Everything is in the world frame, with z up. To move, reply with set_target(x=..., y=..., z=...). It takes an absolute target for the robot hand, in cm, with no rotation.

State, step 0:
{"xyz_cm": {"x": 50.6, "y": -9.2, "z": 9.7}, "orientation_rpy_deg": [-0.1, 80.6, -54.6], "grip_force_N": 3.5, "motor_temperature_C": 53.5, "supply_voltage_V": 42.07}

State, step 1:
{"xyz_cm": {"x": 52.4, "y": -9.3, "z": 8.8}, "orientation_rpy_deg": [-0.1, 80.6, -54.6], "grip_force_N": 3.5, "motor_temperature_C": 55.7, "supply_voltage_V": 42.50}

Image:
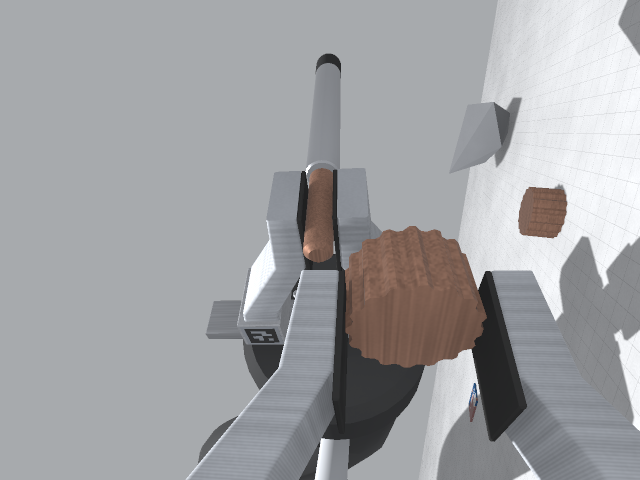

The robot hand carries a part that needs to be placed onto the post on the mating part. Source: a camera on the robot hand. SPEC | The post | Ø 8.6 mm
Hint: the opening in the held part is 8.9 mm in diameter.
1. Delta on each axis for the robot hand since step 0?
{"x": 1.8, "y": -0.1, "z": -0.9}
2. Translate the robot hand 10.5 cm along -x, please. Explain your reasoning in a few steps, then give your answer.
Now at {"x": 52.4, "y": -9.3, "z": 8.8}
Move by {"x": -10.5, "y": 0.0, "z": 0.0}
x: 52.4 - 10.5 = 41.9
y: -9.3 + 0.0 = -9.3
z: 8.8 + 0.0 = 8.8
Answer: set_target(x=41.9, y=-9.3, z=8.8)
